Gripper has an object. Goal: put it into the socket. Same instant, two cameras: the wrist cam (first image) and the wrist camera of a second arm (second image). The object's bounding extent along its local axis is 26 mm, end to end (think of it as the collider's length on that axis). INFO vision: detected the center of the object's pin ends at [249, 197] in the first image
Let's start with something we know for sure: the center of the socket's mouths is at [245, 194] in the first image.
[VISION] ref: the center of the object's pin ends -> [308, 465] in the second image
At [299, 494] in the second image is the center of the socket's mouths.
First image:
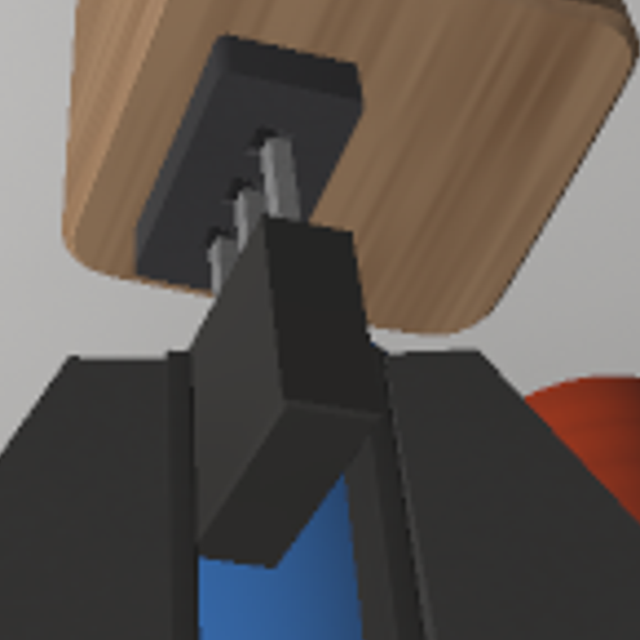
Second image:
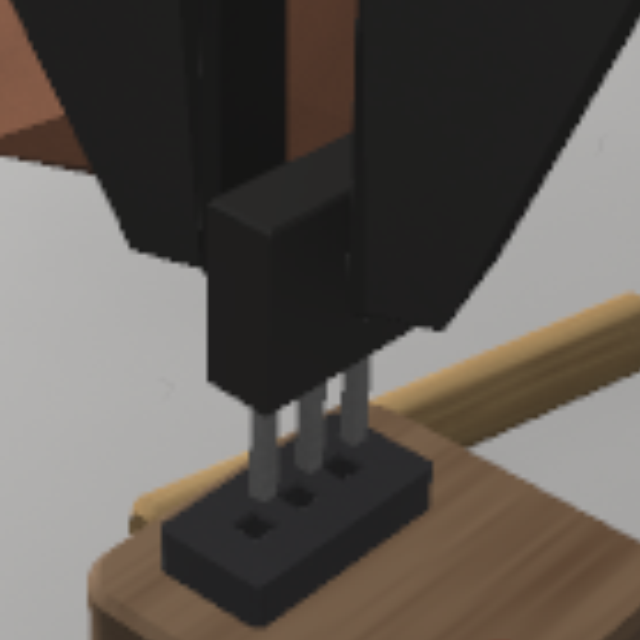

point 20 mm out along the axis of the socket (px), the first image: [260, 403]
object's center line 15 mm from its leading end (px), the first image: [265, 355]
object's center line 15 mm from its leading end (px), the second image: [315, 305]
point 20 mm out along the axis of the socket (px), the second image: [303, 277]
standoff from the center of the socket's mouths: 1.9 mm
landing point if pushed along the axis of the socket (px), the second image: [308, 485]
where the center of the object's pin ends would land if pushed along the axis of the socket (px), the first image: [247, 179]
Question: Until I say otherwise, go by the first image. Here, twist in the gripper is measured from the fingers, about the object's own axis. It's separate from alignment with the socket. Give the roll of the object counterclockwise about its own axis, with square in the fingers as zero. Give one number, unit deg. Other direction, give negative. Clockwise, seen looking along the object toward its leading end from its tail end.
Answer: -19
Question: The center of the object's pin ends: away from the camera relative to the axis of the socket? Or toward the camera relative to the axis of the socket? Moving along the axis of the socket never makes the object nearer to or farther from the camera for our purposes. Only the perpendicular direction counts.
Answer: toward
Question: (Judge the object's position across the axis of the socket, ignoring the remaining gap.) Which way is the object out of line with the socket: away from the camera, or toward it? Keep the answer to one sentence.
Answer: It is out of line toward the camera.
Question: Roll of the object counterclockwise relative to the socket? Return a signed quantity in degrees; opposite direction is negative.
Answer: -2
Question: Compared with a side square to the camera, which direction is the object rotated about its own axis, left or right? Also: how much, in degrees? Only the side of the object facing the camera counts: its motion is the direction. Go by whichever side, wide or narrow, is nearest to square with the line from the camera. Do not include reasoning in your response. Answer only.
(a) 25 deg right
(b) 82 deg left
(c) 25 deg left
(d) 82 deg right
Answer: a
